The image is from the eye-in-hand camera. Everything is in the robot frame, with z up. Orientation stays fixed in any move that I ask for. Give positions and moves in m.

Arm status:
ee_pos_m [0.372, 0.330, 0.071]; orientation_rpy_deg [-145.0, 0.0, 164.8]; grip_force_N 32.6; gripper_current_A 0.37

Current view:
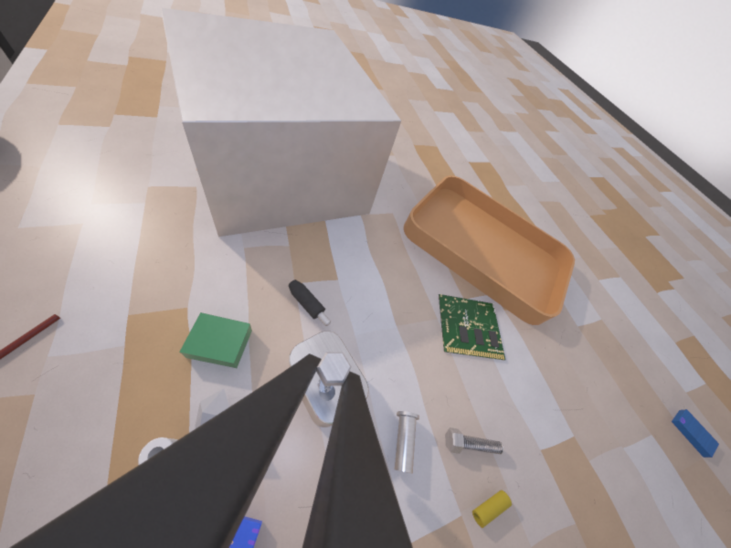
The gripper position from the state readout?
[0.372, 0.330, 0.071]
